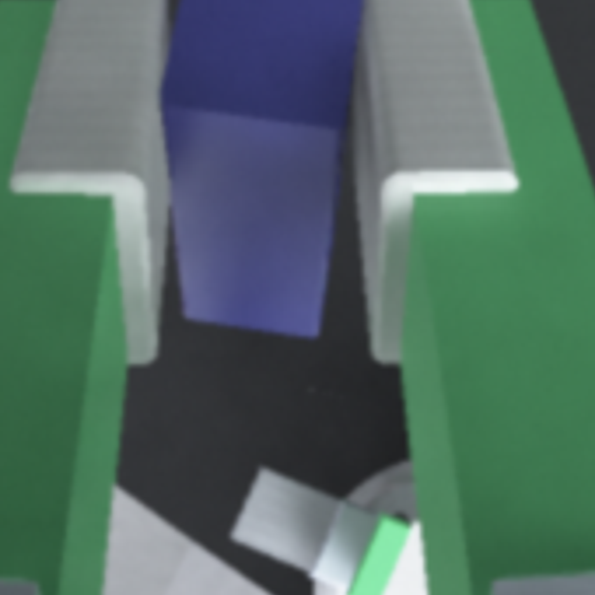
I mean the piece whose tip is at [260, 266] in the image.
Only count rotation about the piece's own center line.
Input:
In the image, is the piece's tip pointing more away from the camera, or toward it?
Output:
Away
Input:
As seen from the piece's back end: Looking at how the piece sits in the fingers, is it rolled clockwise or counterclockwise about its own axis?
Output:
Clockwise
